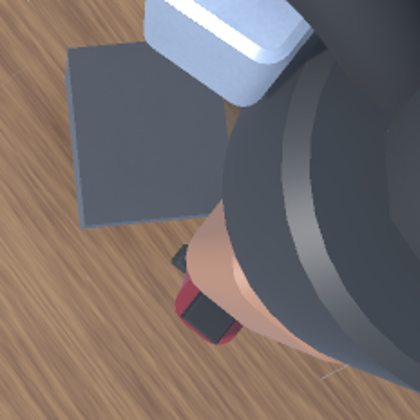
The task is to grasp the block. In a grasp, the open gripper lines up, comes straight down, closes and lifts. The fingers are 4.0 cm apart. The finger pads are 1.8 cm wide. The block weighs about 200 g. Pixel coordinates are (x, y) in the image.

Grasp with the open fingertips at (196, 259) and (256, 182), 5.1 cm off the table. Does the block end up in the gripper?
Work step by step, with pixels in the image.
Way in: clear.
Between the pads: nothing. They close 0.3 cm short of it.
Answer: No
